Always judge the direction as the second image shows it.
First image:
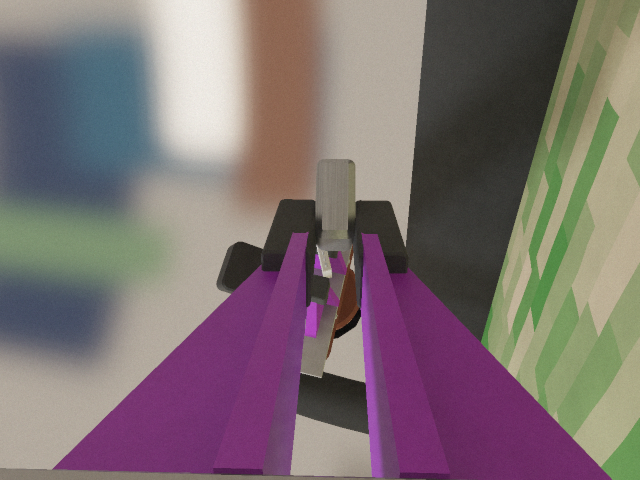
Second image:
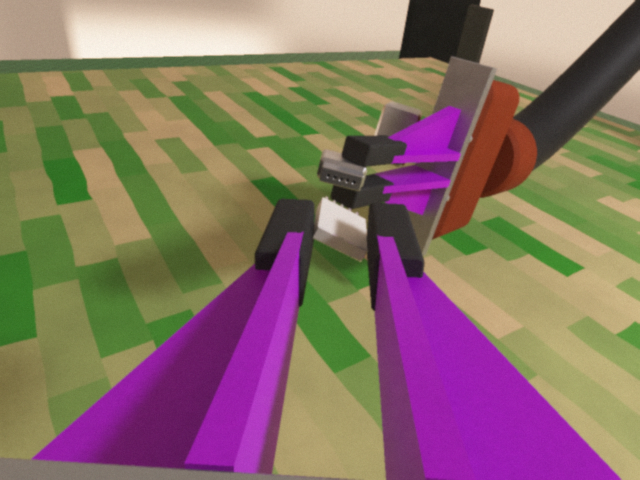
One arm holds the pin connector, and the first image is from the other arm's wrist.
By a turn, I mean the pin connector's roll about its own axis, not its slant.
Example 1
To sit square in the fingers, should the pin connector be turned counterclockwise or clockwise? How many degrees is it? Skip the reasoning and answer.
Counterclockwise, 26°
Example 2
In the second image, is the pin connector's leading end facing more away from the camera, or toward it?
Away
